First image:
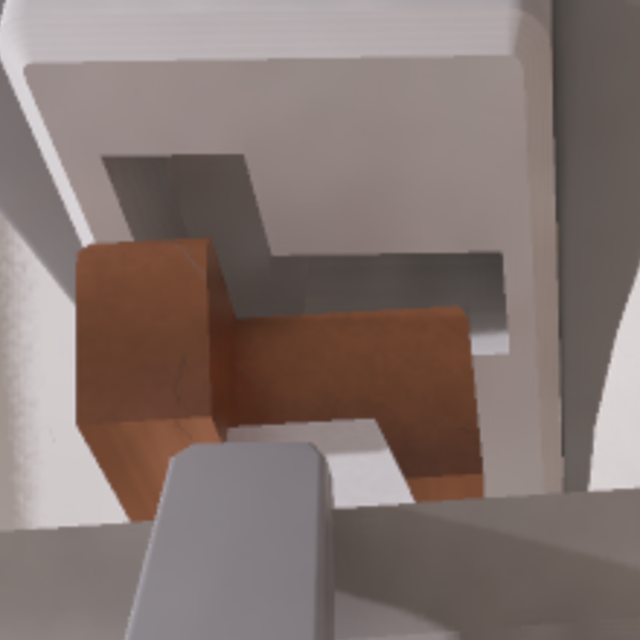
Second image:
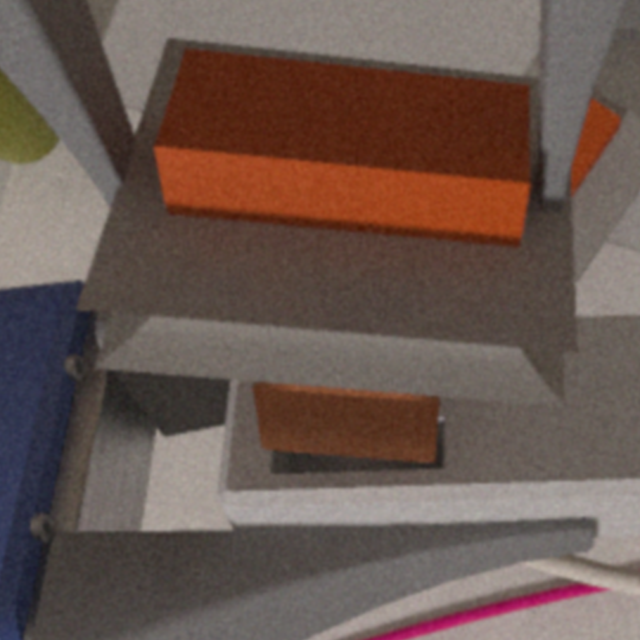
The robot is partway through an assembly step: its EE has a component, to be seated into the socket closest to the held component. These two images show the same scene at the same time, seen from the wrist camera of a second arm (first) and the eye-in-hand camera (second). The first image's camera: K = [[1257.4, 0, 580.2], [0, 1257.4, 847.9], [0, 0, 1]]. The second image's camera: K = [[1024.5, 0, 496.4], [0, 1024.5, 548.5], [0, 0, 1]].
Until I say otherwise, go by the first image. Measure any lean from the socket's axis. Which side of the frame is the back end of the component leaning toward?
Right
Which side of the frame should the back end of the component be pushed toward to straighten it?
Left
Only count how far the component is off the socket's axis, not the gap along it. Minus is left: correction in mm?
2.2 mm
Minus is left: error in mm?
-2.2 mm
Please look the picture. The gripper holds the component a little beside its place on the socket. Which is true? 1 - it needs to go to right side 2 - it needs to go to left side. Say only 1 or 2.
1
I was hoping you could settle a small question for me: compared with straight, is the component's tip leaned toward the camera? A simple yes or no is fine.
Yes
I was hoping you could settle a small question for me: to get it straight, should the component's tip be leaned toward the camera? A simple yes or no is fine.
No
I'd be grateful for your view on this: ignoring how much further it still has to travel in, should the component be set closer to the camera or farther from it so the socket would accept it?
closer
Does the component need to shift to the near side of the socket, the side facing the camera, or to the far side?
near
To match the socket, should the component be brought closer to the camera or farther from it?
Closer
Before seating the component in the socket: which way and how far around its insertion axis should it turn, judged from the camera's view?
counterclockwise 3°
